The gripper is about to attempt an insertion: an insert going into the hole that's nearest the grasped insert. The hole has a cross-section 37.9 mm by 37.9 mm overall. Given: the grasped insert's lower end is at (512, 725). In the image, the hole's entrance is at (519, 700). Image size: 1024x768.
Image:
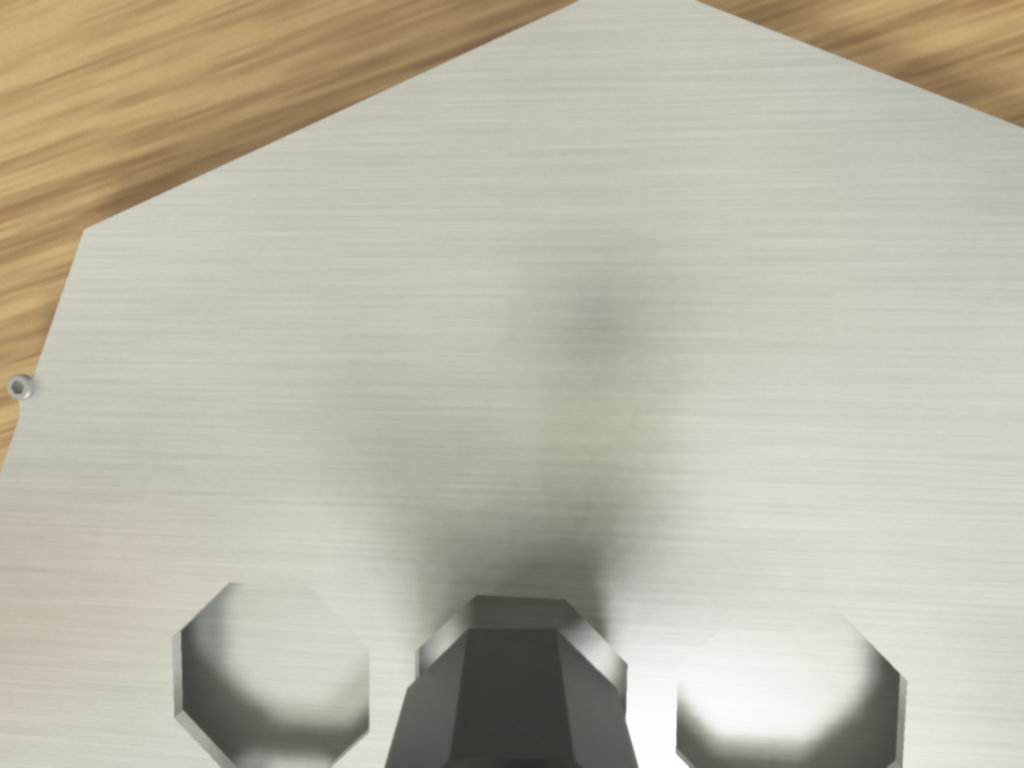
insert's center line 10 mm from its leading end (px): (512, 760)
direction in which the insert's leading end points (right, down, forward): [0.00, -0.08, 1.00]
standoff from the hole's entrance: 8.1 mm
